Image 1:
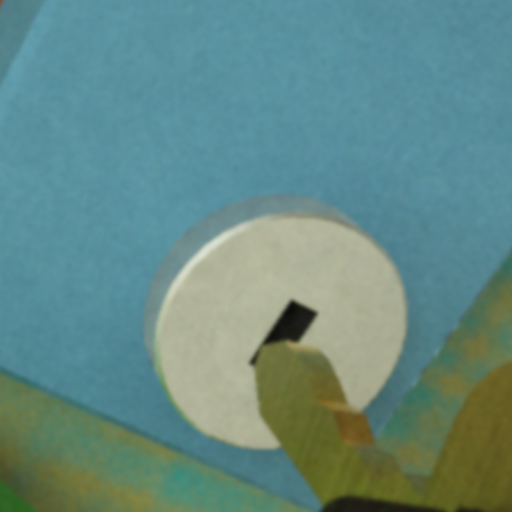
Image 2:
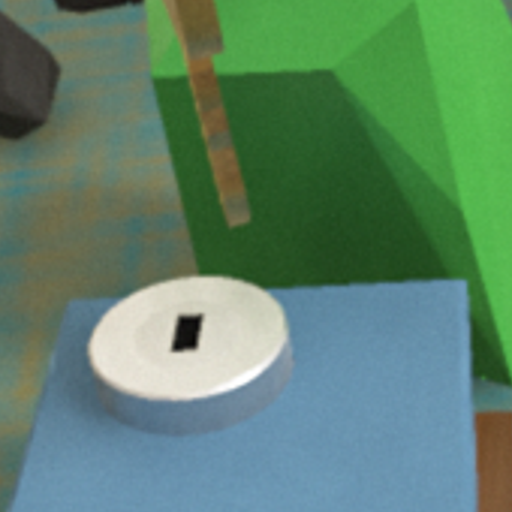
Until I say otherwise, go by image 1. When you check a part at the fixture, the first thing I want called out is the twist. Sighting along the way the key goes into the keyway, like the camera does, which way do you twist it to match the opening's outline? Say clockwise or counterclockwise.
clockwise
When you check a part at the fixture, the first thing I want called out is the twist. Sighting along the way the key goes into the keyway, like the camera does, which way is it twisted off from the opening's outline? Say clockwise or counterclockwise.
counterclockwise
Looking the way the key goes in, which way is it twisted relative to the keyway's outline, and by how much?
Counterclockwise, 17°
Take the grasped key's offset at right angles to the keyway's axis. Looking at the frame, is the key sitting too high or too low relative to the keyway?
Too high
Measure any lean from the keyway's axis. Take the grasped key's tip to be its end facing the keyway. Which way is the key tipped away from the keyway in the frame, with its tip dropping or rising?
rising
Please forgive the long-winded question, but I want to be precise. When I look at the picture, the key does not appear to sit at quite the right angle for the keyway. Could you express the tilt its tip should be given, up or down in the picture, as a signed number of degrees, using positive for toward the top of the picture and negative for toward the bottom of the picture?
-2°
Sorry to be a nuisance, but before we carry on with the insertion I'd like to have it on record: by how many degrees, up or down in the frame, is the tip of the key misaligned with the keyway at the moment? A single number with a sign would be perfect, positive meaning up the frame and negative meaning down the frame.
+2°
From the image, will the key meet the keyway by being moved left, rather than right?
No
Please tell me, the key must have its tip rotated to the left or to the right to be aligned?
To the right.
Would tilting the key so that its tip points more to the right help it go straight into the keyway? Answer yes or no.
yes
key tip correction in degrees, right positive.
4
